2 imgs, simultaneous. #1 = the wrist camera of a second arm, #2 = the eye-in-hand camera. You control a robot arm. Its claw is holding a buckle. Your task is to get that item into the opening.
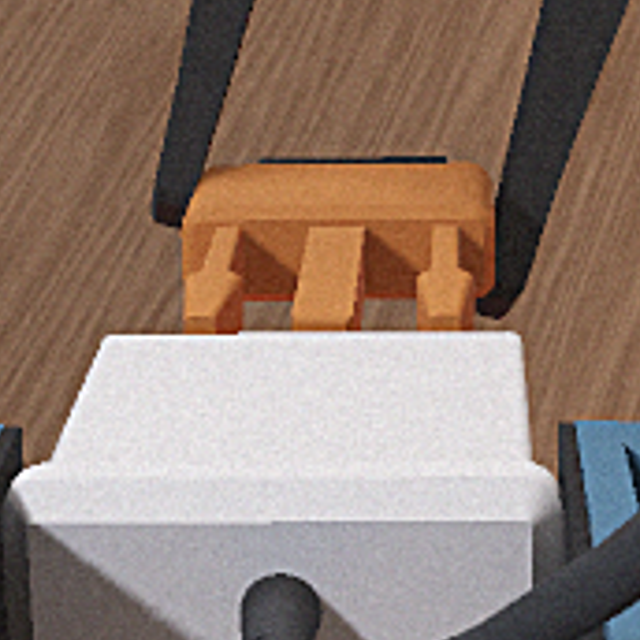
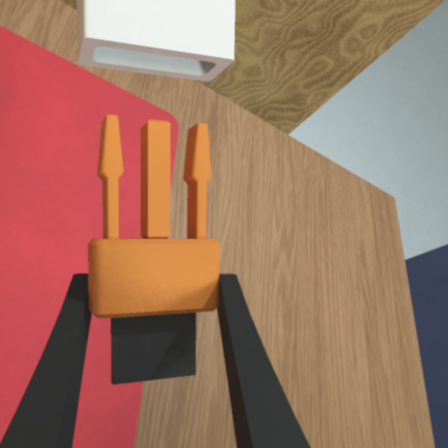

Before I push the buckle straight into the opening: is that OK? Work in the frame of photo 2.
Yes. It's lined up and straight, so slide it straight in.

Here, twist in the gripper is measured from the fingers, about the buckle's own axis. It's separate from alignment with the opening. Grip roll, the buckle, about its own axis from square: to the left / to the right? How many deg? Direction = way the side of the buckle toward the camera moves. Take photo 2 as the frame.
right, 17°
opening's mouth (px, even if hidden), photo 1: (313, 413)
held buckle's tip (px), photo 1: (322, 351)
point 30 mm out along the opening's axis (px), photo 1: (334, 281)
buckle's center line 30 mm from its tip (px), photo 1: (341, 235)
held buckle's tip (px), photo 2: (155, 123)
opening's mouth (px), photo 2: (155, 62)
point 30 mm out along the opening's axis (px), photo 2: (154, 210)
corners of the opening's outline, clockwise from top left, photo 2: (96, 45), (218, 63), (204, 76), (91, 61)
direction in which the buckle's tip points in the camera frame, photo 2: [0.00, -1.00, -0.09]
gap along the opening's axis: 12.2 mm
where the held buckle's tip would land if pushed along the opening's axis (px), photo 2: (155, 61)
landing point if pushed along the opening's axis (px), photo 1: (313, 410)

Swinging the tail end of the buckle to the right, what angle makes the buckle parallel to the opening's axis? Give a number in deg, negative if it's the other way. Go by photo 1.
0

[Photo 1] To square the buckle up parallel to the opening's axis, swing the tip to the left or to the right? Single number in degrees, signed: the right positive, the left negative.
0
